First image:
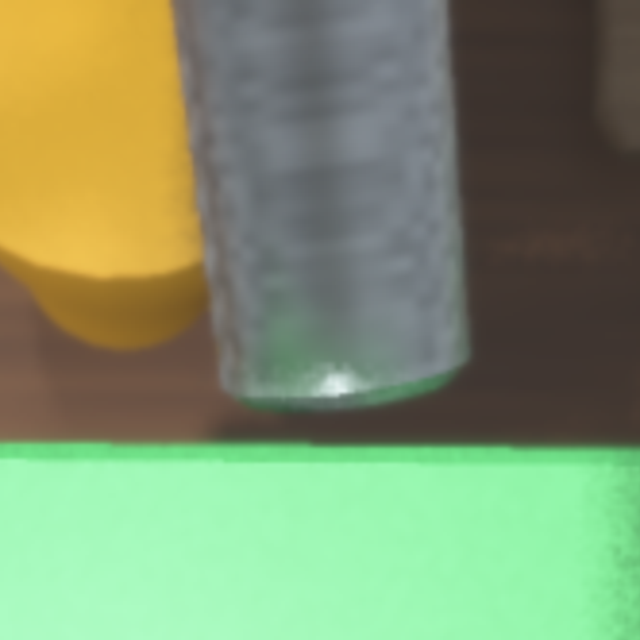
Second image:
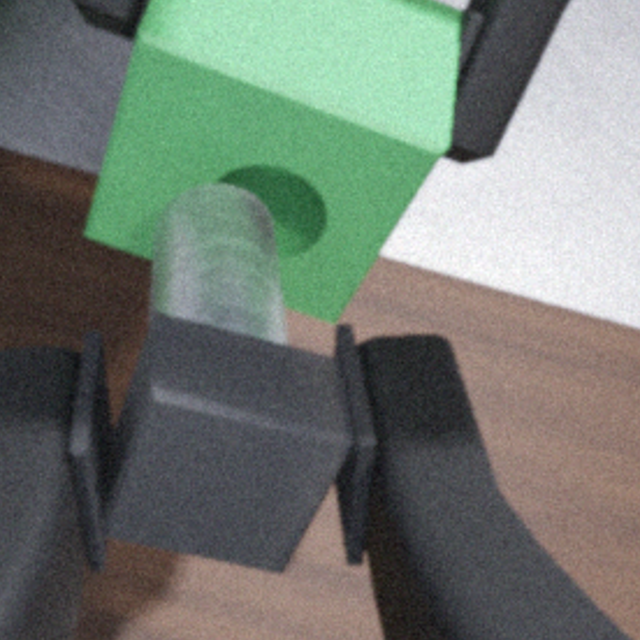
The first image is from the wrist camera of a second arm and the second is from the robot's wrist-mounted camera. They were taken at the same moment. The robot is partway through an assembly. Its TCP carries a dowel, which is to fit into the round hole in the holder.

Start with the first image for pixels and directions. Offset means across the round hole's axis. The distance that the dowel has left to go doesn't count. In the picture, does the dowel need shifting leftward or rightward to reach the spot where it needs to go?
It needs shifting leftward.
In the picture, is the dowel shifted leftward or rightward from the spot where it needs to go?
It's shifted rightward.
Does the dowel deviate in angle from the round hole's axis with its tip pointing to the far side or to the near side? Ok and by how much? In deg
Far side, 16 deg
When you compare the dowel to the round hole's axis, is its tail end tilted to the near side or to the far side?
Near side
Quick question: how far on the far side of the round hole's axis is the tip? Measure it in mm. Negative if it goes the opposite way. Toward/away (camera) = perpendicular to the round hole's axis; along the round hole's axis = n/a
+2
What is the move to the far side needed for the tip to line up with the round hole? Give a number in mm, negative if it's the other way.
-2
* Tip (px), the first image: [346, 386]
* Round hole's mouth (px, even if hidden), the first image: [255, 463]
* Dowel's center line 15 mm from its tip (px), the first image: [312, 40]
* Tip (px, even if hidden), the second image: [214, 234]
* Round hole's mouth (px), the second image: [266, 214]
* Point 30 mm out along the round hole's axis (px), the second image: [208, 450]
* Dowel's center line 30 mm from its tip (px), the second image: [220, 430]
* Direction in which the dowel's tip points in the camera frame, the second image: [0.01, -0.66, 0.75]
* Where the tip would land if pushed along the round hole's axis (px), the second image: [221, 210]
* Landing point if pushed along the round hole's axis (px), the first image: [344, 466]
